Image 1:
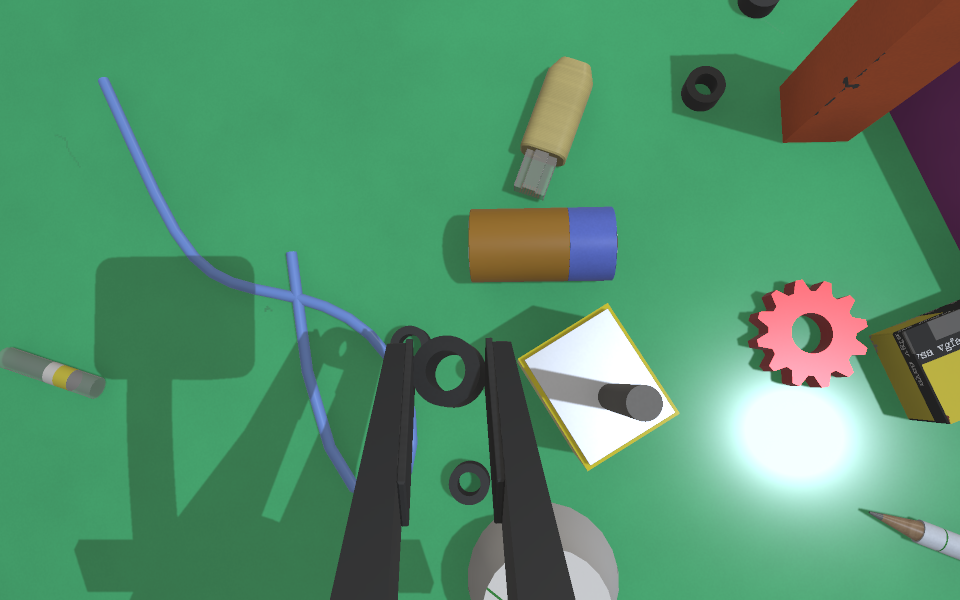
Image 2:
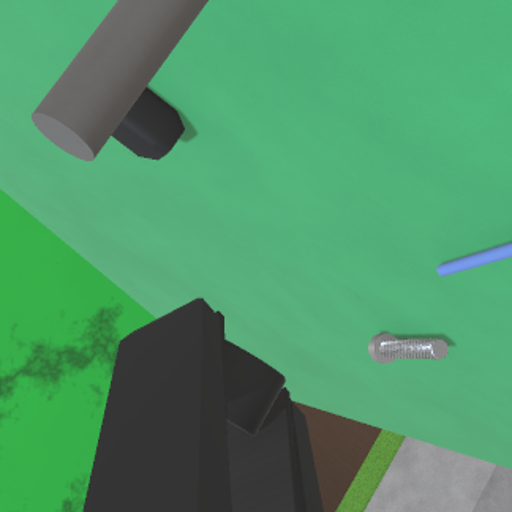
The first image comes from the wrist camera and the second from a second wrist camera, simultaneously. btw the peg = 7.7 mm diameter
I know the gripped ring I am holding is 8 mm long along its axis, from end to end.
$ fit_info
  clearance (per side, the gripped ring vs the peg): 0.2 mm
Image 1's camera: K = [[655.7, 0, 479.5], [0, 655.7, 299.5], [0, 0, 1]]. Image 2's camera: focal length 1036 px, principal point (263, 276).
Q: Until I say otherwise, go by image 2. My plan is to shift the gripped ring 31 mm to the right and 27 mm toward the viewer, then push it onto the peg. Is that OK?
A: Not yet. That move goes the wrong way. Tilt the gripped ring's rear end 3.3 degrees to the left and 7.3 degrees toward the viewer, pivoting on its leading end. Move the gripped ring 31 mm to the left and 27 mm toward the viewer. Then slide it straight on.
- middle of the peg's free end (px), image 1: (644, 403)
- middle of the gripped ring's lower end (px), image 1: (454, 374)
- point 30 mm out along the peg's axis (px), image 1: (679, 409)
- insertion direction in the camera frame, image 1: [0.06, 0.12, 0.99]
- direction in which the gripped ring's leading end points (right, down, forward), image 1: [0.17, 0.19, 0.97]
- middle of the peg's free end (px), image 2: (62, 137)
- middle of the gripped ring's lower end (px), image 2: (239, 352)
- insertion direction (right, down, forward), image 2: [0.51, -0.81, 0.28]
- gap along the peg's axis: 3 mm
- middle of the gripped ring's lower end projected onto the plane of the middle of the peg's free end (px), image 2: (250, 335)
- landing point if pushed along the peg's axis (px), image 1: (455, 374)

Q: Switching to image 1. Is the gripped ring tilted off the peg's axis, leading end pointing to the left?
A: no

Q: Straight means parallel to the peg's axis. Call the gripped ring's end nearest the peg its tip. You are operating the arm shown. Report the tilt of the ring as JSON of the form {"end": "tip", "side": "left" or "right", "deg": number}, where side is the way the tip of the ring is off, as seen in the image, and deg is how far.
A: {"end": "tip", "side": "right", "deg": 6.7}
